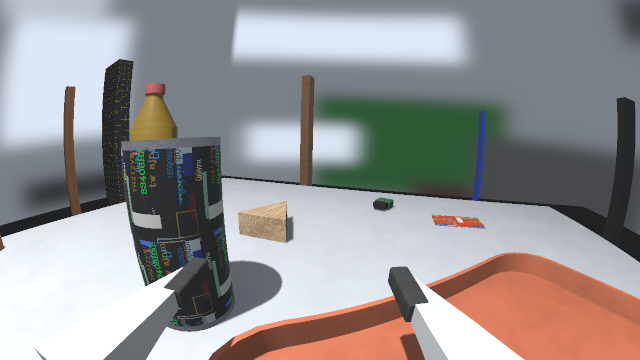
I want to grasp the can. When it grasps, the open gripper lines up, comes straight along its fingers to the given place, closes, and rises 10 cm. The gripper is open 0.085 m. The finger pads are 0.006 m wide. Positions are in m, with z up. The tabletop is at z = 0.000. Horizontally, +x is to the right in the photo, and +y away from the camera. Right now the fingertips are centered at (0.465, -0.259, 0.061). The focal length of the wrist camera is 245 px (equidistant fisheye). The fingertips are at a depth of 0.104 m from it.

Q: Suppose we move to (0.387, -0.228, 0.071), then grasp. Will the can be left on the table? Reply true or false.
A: false

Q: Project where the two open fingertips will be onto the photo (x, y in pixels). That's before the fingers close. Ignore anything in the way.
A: (131, 215) and (239, 227)

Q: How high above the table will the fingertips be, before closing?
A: 0.071 m

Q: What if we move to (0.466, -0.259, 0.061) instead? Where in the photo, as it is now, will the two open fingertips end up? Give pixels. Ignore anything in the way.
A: (211, 267) and (391, 274)

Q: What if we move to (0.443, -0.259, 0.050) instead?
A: (177, 279) and (339, 295)

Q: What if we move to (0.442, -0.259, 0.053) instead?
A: (173, 273) and (337, 290)

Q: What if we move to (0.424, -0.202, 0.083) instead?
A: (188, 192) and (306, 197)
